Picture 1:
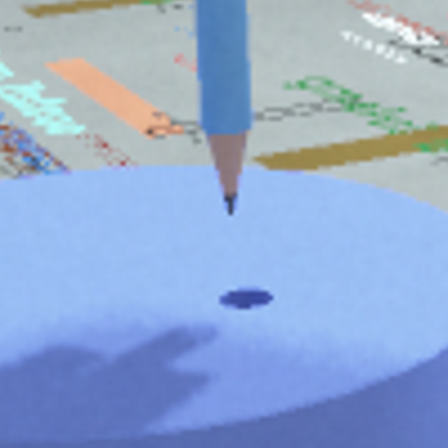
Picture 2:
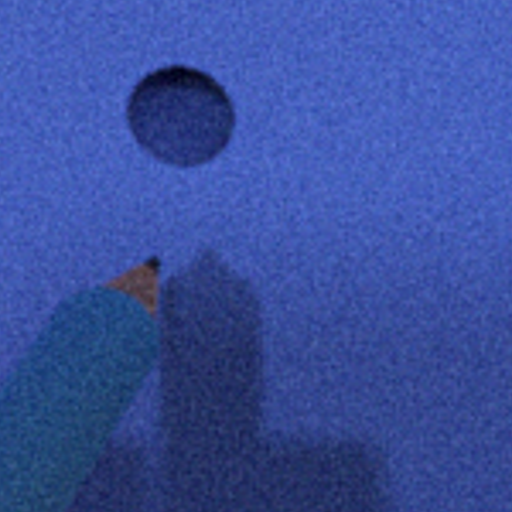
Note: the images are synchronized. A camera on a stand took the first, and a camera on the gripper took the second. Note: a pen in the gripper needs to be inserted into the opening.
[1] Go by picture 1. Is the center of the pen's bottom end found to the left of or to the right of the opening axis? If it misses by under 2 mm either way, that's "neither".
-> neither

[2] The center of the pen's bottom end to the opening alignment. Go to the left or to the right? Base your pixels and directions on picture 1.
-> Right

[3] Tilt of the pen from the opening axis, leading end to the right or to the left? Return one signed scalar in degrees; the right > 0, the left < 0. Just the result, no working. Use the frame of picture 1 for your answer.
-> 0

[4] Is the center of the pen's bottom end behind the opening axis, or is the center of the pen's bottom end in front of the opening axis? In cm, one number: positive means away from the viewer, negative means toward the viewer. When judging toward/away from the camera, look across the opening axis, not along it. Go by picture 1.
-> -0.5

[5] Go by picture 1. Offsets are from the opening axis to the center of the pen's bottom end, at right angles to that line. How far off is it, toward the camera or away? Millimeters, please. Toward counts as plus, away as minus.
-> +5 mm
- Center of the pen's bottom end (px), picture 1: (231, 213)
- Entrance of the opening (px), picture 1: (245, 298)
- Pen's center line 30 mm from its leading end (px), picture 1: (220, 2)
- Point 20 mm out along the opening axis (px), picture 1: (239, 163)
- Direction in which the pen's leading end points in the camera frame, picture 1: [0.05, 0.99, 0.15]
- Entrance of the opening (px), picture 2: (180, 116)
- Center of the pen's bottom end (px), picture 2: (155, 261)
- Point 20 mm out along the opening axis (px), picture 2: (101, 226)
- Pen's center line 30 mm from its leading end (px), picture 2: (18, 467)
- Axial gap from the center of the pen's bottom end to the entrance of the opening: 1.4 cm
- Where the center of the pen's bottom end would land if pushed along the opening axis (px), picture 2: (208, 181)
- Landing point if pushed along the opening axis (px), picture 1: (235, 311)
